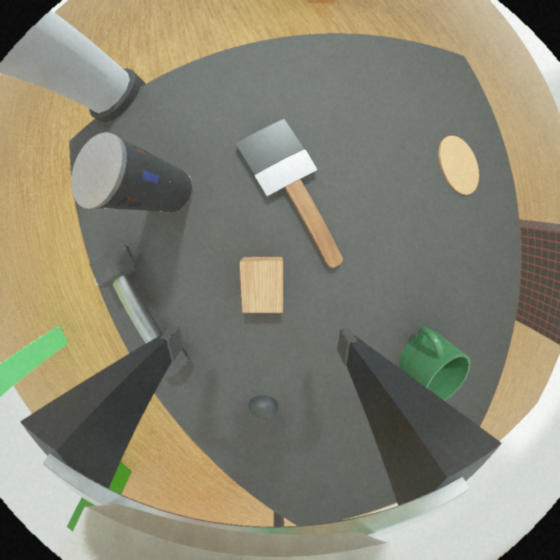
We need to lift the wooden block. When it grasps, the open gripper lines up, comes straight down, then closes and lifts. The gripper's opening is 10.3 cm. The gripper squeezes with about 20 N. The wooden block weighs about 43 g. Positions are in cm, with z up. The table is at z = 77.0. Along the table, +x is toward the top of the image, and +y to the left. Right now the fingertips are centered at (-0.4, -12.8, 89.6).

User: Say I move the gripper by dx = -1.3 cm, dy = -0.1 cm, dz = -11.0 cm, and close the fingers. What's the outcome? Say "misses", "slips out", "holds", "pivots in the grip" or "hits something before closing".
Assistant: holds

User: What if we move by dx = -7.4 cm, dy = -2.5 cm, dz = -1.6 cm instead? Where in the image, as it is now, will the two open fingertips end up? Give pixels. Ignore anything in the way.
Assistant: (232, 402) and (350, 399)

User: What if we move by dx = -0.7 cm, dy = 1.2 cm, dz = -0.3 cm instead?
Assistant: (169, 342) and (319, 347)

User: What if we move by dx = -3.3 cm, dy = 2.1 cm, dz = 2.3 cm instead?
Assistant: (152, 392) and (307, 403)

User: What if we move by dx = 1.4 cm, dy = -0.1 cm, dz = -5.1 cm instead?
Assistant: (202, 293) and (324, 294)

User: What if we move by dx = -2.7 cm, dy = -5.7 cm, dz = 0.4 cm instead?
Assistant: (267, 377) and (405, 366)

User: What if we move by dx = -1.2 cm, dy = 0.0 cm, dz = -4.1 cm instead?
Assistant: (201, 326) and (324, 328)

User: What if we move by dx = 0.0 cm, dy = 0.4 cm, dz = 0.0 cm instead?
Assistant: (176, 337) and (332, 340)

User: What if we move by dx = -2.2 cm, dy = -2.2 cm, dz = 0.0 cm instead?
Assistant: (216, 366) and (363, 363)
